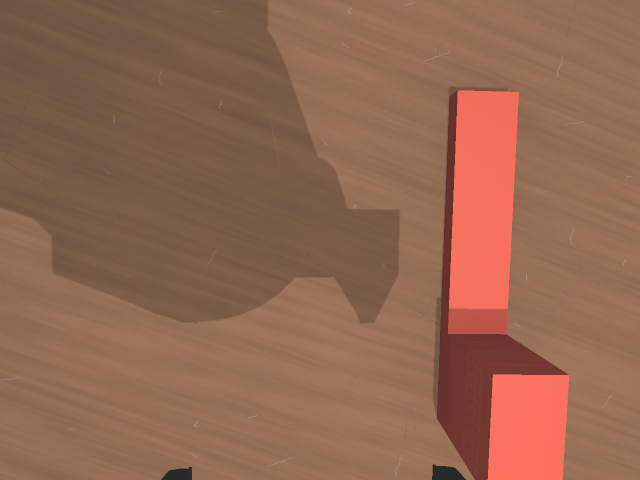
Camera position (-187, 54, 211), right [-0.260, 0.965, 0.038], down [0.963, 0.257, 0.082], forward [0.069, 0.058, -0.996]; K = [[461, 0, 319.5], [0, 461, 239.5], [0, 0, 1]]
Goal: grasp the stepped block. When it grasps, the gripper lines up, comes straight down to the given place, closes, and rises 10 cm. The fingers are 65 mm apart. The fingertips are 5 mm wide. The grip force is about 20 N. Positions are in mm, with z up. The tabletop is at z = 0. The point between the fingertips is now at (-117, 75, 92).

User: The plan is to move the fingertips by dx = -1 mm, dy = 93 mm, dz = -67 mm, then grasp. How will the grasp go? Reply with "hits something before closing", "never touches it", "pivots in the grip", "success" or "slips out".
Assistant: success

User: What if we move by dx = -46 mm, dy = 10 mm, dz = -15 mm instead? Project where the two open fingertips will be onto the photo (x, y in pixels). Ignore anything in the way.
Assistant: (276, 308) and (492, 309)

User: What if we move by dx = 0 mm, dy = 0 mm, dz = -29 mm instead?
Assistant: (213, 424) and (407, 422)

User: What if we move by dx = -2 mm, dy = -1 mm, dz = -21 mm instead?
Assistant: (205, 430) and (411, 429)

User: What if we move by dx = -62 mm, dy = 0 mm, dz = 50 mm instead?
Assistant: (212, 291) and (633, 293)

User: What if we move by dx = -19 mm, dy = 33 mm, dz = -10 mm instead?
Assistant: (327, 420) and (547, 419)

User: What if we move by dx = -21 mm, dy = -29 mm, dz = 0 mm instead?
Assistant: (101, 375) and (349, 374)

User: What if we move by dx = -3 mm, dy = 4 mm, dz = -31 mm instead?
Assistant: (228, 415) and (420, 414)
